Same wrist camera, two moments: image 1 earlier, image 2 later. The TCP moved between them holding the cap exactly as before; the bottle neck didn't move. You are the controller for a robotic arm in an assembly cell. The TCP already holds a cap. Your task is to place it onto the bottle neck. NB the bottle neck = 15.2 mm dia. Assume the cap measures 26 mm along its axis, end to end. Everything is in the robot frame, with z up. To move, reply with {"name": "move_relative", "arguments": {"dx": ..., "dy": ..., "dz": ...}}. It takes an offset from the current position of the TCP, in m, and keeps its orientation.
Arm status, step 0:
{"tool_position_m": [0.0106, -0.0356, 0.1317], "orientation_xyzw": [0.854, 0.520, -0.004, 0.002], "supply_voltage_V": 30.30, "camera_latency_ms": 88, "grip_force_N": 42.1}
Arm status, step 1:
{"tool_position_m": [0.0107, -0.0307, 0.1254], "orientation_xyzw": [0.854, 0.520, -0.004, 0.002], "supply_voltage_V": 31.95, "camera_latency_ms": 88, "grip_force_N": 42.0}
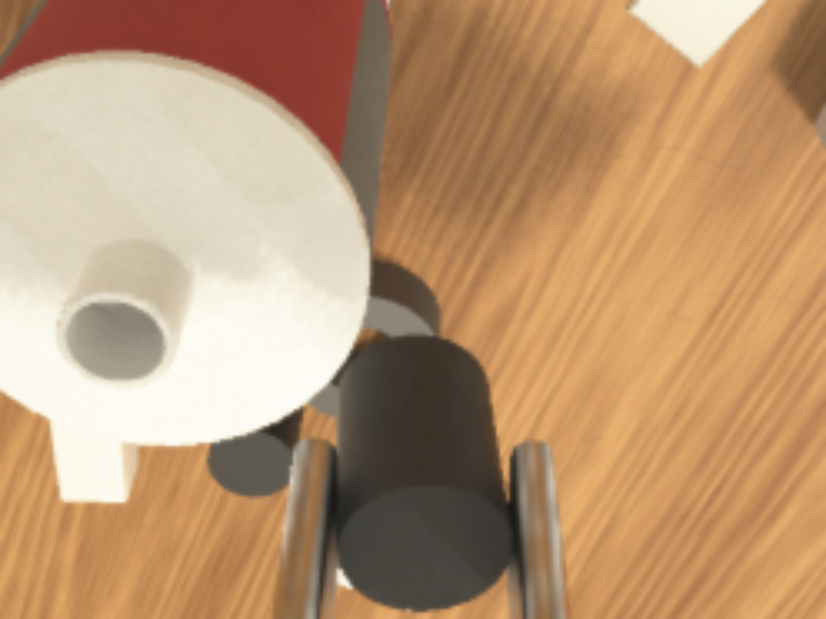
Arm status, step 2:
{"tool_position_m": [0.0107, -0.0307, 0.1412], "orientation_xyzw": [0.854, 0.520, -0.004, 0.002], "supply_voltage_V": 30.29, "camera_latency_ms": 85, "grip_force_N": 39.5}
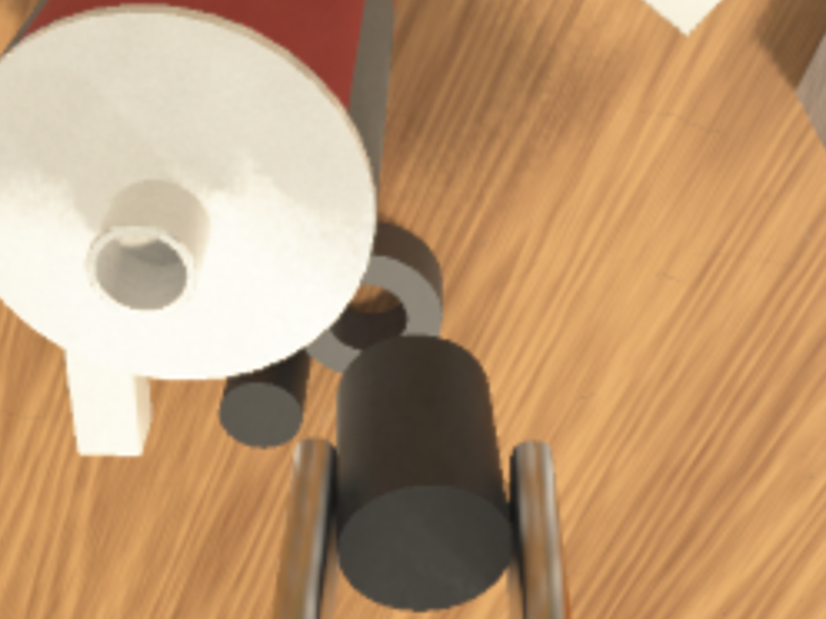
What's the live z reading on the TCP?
0.1412 m

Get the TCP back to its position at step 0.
{"name": "move_relative", "arguments": {"dx": -0.0001, "dy": -0.0049, "dz": -0.0095}}

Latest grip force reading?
39.5 N
